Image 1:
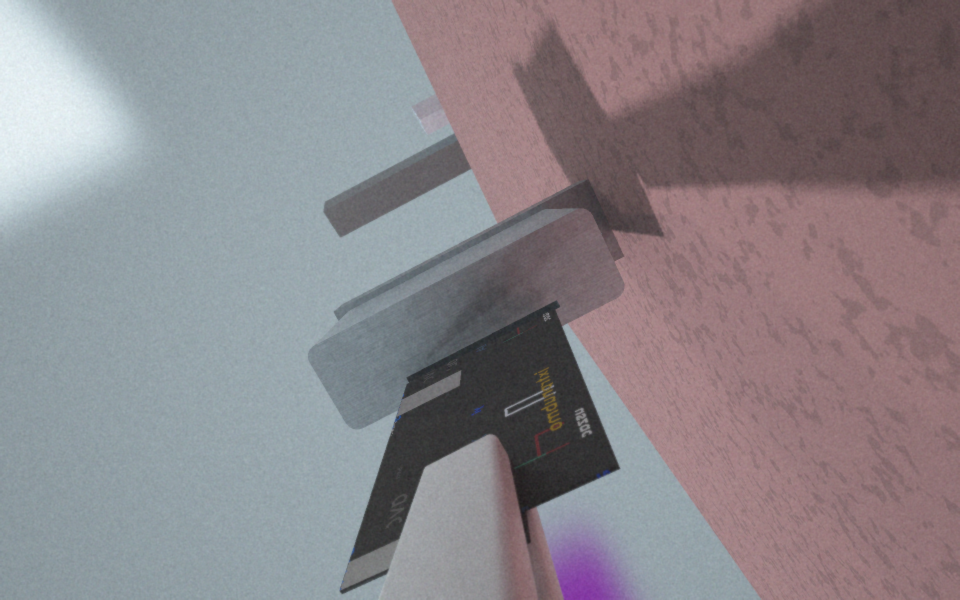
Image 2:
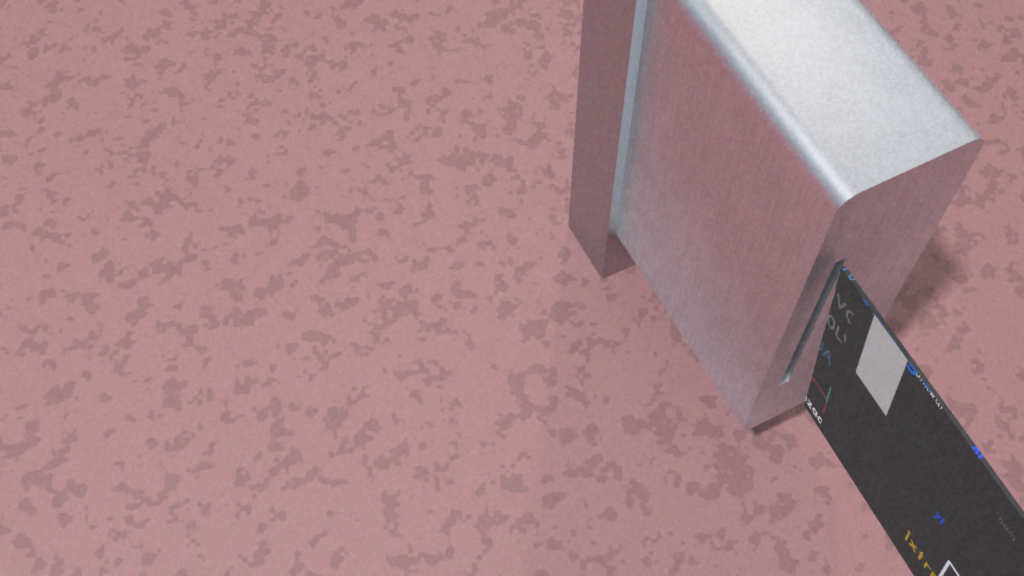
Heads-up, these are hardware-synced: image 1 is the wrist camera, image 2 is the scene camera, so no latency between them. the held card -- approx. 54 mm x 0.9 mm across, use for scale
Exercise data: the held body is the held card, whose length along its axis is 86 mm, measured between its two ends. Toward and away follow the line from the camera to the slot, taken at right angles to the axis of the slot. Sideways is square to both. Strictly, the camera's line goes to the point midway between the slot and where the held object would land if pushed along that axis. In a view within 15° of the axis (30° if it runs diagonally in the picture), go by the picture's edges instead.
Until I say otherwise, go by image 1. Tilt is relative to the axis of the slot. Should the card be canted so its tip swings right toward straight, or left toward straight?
Left
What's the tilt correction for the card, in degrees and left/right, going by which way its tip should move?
3° left
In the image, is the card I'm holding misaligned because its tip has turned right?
Yes
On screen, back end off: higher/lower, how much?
Lower, 7°
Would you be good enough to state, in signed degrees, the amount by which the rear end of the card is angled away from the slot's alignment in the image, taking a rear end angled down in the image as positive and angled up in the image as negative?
+7°
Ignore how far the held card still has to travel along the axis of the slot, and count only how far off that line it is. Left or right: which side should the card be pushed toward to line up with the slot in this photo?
right
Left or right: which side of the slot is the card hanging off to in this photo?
left
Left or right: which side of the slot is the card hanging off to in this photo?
left
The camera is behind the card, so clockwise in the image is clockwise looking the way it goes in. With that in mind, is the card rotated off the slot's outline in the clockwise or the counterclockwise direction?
It's rotated off in the counterclockwise direction.
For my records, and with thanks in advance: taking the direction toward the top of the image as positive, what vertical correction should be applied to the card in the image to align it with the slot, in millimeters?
+0.8 mm
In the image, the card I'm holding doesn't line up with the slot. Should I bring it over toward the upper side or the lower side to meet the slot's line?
upper
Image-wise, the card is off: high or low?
Low
